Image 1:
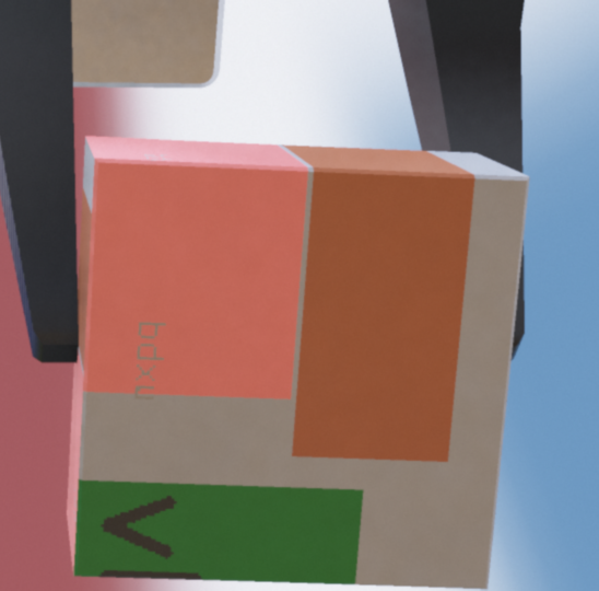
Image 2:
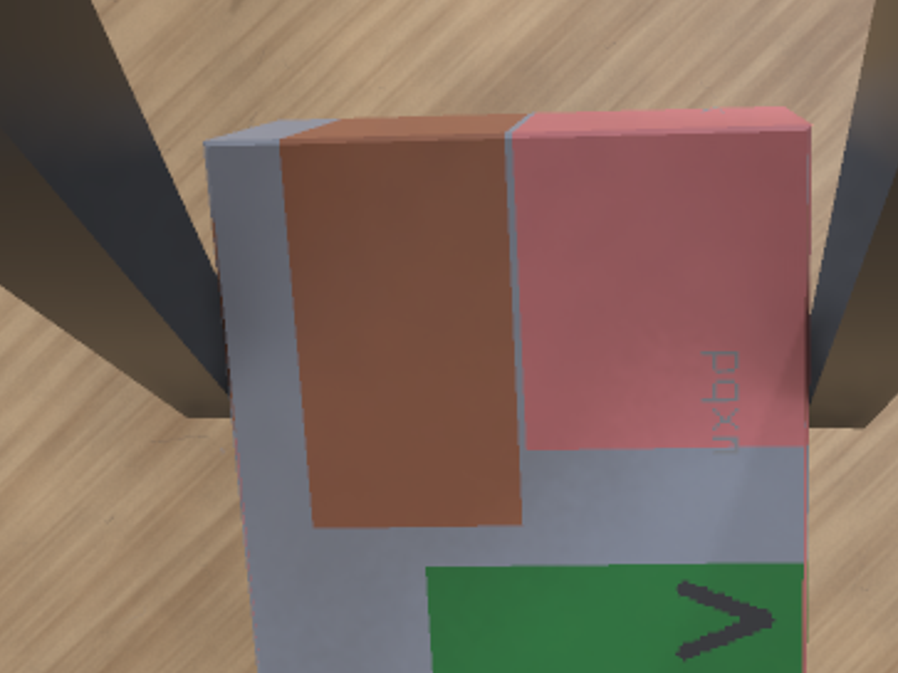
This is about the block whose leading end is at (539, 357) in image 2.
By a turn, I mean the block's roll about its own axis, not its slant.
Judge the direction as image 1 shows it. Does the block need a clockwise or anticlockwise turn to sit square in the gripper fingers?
Anticlockwise
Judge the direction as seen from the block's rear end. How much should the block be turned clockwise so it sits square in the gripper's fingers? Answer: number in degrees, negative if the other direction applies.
2
